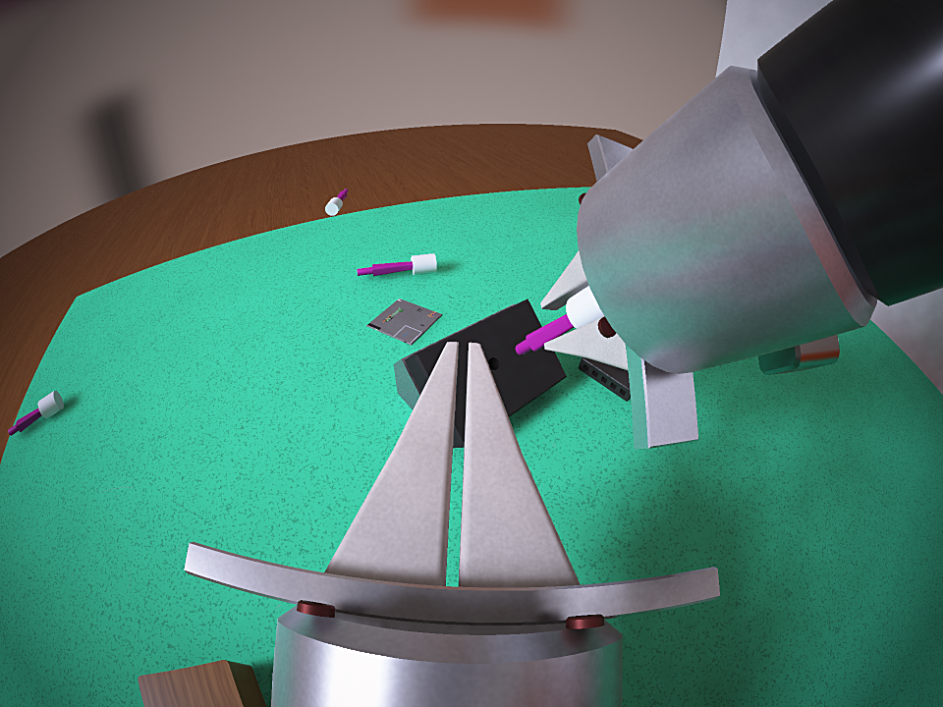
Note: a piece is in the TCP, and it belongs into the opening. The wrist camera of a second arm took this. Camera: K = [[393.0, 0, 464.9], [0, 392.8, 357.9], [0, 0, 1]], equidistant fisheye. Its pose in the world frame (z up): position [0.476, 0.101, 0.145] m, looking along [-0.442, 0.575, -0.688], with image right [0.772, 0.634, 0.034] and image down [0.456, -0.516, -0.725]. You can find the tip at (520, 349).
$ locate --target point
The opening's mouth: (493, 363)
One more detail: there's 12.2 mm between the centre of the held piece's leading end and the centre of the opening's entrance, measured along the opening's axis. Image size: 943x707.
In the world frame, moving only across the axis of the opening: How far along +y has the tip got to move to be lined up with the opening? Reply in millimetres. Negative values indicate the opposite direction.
-7.1
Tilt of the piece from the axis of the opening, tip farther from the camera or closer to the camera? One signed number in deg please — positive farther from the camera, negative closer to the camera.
-2
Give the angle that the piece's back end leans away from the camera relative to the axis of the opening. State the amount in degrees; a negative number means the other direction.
2
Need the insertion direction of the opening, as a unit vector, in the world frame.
[-0.64, 0.13, -0.76]
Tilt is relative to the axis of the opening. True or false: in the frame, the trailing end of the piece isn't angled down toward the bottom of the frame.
True
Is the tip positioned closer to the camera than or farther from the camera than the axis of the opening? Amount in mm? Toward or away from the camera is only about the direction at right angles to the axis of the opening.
farther, 6.9 mm
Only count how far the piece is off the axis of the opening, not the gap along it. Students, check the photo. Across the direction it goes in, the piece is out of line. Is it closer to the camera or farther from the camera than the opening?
Farther
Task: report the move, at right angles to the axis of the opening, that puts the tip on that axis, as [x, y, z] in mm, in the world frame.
[-0.9, -7.1, -0.5]
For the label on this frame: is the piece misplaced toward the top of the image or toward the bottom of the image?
Top
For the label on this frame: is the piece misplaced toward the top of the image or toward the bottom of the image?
Top
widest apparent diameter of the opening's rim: 13 px
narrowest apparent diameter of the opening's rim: 11 px
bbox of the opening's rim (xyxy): [488, 357, 499, 370]
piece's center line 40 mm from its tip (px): (583, 313)
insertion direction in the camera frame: [-0.44, 0.19, 0.88]
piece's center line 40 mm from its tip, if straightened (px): (584, 324)
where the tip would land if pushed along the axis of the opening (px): (504, 355)
